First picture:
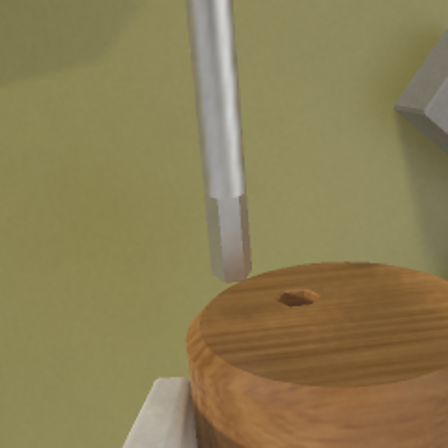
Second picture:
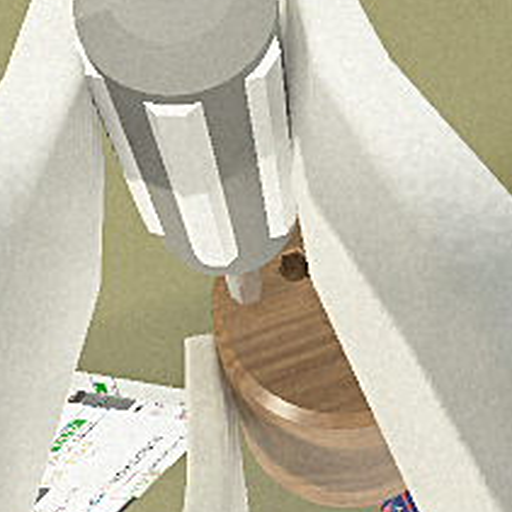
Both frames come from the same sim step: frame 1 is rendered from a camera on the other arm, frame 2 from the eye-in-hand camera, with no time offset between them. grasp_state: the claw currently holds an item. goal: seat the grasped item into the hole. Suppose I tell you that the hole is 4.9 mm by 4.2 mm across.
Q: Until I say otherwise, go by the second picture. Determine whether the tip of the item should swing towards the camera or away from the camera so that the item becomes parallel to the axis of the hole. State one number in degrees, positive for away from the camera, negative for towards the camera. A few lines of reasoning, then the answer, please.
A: If it were straight, the item would be seen about 22° from end-on
It's seen about 16° from end-on
Its tail end leans 22 - 16 = 6° towards the camera, so its tip points away from the camera
Answer: -6

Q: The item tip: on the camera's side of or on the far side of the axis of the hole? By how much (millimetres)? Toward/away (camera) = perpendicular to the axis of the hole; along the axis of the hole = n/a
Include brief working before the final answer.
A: The second picture: tip at [246, 290], hole at [294, 265]
The first picture: tip at [232, 274], hole at [297, 297]
Let g be the gap along the axis, d the offset away from the second picture's camera, and s the offset to the right in the second picture
s ≈ -7.1 mm
In the second picture it looks -2.4 mm out along the axis: 0.38 g + 0.92 d + 0.04 s = -2.4
In the first picture it looks 2.7 mm out along the axis: 0.91 g + 0.41 d = 2.7
Solving: g = 4.9 mm, d = -4.3 mm
Answer: 4.3 mm to the camera's side

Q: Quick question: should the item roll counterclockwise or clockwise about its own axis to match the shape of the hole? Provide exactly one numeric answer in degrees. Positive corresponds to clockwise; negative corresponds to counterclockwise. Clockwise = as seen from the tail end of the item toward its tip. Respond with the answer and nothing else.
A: 1
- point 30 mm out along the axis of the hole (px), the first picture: [285, 21]
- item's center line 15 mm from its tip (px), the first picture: [221, 143]
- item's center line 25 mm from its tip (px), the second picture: [232, 234]
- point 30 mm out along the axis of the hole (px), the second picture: [281, 170]
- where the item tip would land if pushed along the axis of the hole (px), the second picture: [249, 303]
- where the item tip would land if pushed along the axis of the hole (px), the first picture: [235, 315]
